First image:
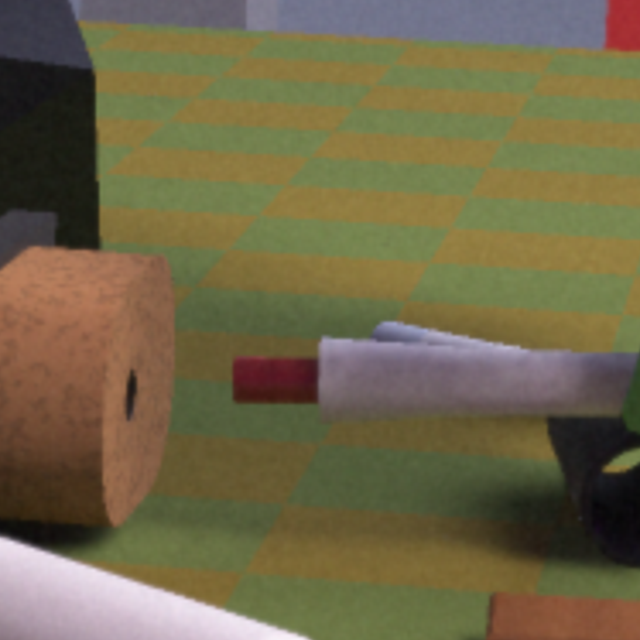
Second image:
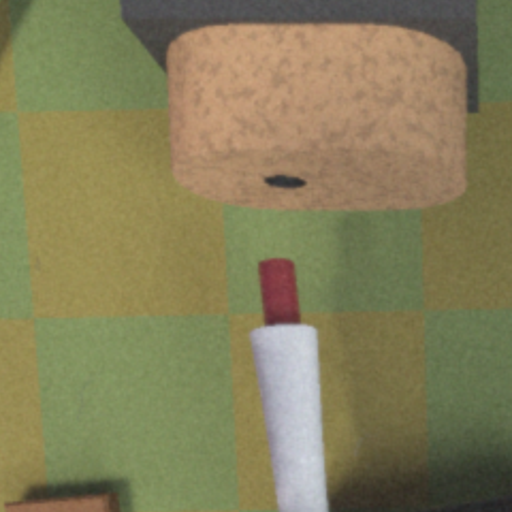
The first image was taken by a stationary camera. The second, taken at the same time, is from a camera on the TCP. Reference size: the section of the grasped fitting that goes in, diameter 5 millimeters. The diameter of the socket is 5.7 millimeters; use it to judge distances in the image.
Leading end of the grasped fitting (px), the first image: (234, 379)
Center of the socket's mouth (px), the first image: (130, 395)
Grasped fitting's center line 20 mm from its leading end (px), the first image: (420, 381)
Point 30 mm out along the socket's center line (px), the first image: (404, 415)
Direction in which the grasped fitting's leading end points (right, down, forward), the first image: [-0.99, -0.02, 0.11]
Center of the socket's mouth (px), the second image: (285, 182)
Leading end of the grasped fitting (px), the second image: (276, 263)
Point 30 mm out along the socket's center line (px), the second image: (290, 401)
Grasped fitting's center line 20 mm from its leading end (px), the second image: (292, 409)
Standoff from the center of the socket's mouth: 11 mm
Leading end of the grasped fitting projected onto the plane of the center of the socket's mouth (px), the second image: (273, 175)
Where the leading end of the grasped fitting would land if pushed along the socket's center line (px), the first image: (130, 372)
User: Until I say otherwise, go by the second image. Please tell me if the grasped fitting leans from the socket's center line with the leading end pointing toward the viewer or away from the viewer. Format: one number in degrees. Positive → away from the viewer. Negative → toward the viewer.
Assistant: 3.6
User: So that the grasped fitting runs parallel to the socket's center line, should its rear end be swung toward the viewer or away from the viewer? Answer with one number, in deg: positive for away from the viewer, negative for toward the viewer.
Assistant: 3.6
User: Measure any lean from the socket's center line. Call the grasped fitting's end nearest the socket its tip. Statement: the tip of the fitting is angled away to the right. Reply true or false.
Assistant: false
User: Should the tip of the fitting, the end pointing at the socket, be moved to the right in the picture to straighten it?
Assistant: Yes
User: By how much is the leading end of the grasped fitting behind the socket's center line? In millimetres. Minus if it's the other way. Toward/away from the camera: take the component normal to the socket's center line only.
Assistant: -3
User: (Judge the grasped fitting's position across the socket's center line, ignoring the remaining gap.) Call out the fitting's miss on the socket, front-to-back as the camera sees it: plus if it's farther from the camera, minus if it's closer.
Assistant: -3 mm
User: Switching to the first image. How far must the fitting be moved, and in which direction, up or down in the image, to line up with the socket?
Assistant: 2 mm down
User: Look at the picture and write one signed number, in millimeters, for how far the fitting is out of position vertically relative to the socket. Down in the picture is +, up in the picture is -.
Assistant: -2 mm
